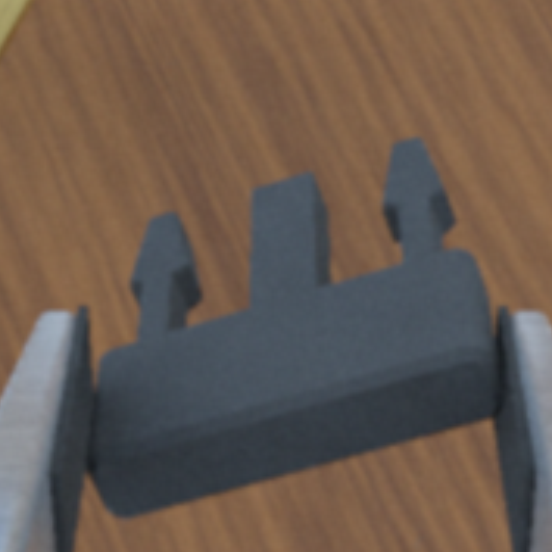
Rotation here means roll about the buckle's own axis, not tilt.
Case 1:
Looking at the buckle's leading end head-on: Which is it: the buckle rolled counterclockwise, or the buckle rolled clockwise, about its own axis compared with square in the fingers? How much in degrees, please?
clockwise, 19°
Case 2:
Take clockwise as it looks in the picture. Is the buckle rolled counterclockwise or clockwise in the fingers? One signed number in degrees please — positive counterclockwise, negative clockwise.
19
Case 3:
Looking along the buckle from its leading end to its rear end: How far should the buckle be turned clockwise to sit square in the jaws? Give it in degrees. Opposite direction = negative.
-19
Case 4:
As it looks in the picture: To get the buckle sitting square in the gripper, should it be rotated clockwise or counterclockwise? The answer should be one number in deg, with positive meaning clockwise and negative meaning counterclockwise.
19
